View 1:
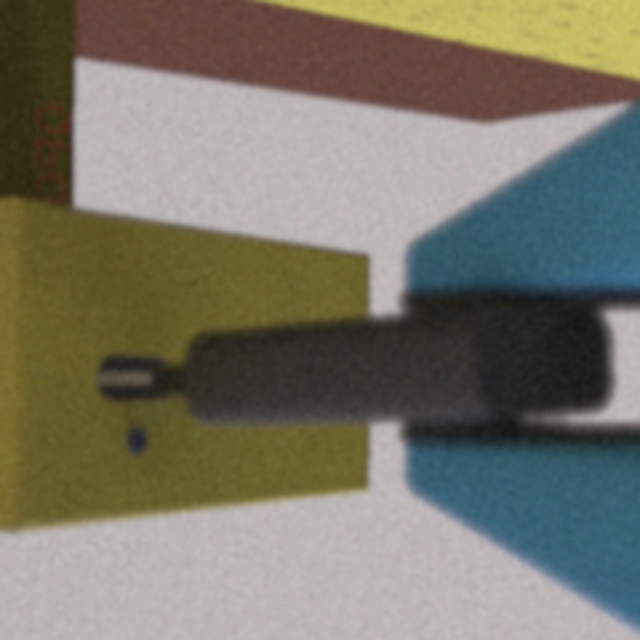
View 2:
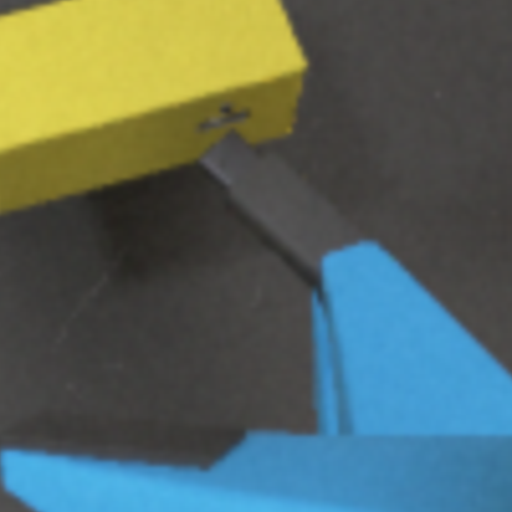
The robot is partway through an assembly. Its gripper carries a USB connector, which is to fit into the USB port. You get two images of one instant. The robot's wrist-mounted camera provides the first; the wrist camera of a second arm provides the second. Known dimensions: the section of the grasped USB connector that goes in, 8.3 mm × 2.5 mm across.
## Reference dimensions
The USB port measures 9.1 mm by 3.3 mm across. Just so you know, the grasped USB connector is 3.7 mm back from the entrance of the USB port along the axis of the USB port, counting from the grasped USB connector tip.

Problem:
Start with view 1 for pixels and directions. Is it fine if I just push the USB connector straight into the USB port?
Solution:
Not yet. Swing the USB connector's back end 27° away from the viewer, pivoting on its tip. Move the USB connector 2.6 mm toward the viewer. Then push it straight in.
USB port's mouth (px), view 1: [135, 378]
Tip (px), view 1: [200, 380]
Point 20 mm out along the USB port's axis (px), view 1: [384, 378]
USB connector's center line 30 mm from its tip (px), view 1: [458, 366]
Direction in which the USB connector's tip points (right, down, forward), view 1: [-0.66, 0.05, 0.75]
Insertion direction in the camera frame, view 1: [-0.93, 0.01, 0.37]
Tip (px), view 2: [215, 145]
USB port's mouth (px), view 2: [223, 121]
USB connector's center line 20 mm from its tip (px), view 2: [310, 233]
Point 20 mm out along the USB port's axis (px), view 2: [266, 235]
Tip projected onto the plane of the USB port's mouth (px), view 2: [207, 125]
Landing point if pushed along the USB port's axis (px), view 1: [156, 380]
